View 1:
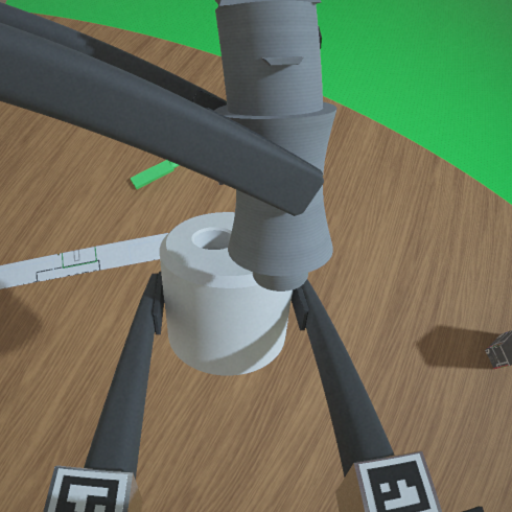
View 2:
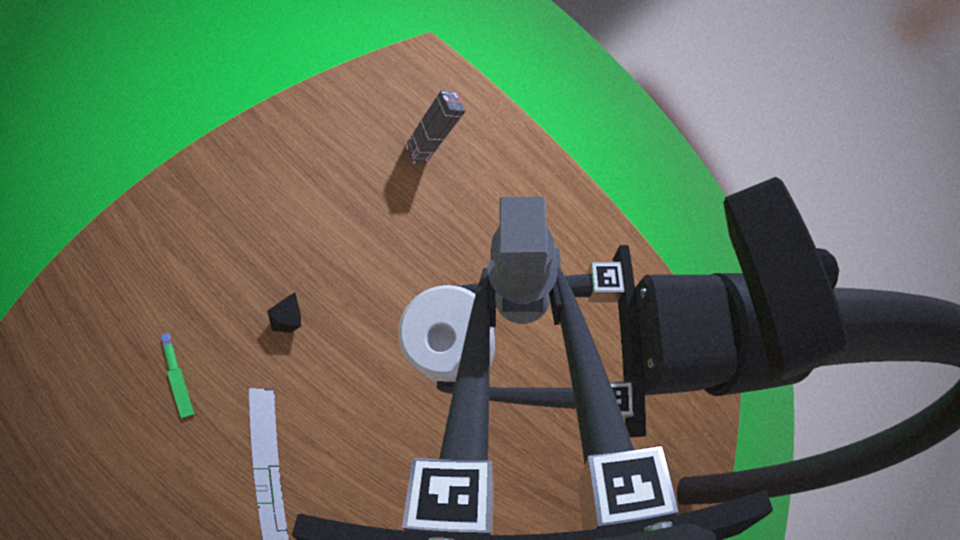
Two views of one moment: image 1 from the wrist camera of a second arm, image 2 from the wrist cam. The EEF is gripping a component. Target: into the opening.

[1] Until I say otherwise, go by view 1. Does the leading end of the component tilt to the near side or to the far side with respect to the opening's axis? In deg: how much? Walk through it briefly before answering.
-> If it were straight, the component would be seen about 55° from end-on
It's seen about 56° from end-on
Its rear end leans 56 - 55 = 1° to the far side, so its leading end points to the near side
=> near side, 1 deg
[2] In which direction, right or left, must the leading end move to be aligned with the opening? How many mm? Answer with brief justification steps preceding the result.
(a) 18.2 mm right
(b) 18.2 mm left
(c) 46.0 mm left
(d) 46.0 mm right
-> Leading end at (280, 275), opening at (214, 237)
Gap along the axis ≈ 10.6 mm
Pushed straight in, it lands at (276, 310)
Its miss has a component of 63.7 px right
Scale that way ≈ 3.5 px/mm
Offset = 63.7 / 3.5 = 18.2 mm
=> b
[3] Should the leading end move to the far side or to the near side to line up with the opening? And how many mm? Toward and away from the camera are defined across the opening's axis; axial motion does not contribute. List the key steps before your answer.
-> View 1: leading end at (280, 275), opening at (214, 237)
View 2: leading end at (522, 301), opening at (440, 337)
Let g be the gap along the axis, d the offset away from view 1's camera, and s the offset to the right in view 1
s ≈ 18.2 mm
In view 1 it looks -8.9 mm out along the axis: 0.87 g + 0.5 d - 0.04 s = -8.9
In view 2 it looks 38.0 mm across the axis (right is positive): -0.74 d + 0.67 s = 38.0
Solving: g = 10.6 mm, d = -34.9 mm
=> far side, 34.9 mm
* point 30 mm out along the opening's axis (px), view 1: (212, 148)
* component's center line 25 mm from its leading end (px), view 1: (278, 172)
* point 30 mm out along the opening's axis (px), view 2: (427, 317)
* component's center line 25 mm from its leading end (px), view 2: (522, 282)
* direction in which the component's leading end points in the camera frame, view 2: [0.12, 0.36, 0.93]
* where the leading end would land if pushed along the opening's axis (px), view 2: (521, 309)
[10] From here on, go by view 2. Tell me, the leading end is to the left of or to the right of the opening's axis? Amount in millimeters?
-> right, 38.9 mm
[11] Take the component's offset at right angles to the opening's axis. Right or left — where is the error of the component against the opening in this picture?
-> Right
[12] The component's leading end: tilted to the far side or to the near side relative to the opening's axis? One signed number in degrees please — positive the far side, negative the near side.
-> +4
